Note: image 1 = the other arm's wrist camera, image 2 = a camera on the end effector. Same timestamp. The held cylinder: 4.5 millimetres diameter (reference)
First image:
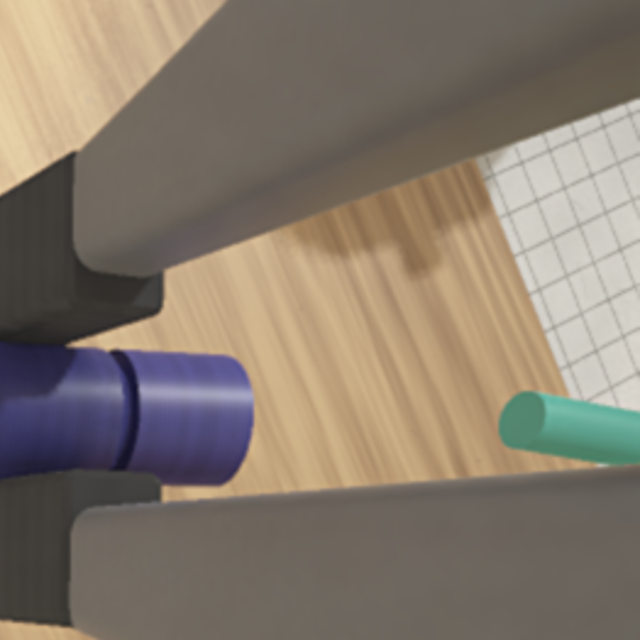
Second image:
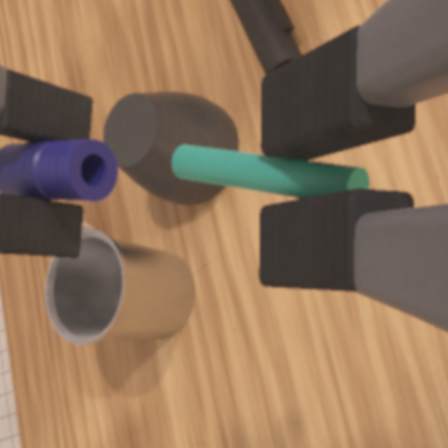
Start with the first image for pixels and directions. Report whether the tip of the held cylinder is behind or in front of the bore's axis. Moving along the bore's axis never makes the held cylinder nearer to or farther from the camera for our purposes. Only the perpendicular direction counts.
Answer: in front
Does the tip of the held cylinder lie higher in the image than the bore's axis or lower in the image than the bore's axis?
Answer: higher
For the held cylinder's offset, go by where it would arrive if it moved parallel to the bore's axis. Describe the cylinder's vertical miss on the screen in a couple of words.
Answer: Too far up
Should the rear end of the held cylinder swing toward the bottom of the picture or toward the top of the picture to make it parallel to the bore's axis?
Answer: up
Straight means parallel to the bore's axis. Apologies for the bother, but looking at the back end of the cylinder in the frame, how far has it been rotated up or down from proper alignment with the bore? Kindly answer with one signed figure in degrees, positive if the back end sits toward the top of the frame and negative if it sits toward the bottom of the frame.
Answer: -7°
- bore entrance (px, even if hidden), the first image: (217, 421)
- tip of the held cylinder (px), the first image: (521, 419)
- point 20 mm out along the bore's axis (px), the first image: (449, 431)
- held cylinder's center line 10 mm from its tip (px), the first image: (628, 439)
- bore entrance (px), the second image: (94, 170)
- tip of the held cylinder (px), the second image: (184, 161)
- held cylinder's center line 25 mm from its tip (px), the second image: (339, 184)
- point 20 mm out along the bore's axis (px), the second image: (182, 169)
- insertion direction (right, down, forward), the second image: [-0.74, -0.09, 0.67]
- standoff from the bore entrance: 2.35 cm
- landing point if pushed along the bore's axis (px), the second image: (77, 163)
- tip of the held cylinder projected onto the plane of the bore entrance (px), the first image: (241, 407)
